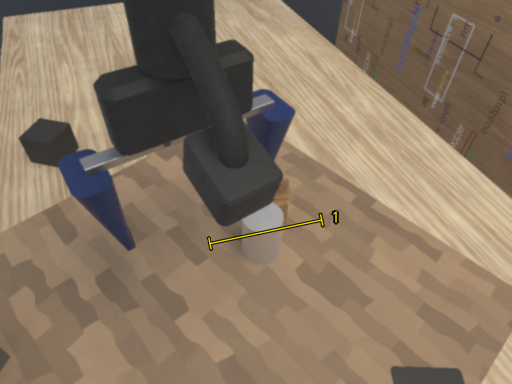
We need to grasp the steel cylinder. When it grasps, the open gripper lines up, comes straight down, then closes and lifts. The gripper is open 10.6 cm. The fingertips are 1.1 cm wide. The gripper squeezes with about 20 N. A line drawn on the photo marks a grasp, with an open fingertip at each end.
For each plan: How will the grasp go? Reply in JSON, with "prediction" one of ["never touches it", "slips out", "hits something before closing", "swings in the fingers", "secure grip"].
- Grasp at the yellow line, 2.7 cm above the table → {"prediction": "secure grip"}
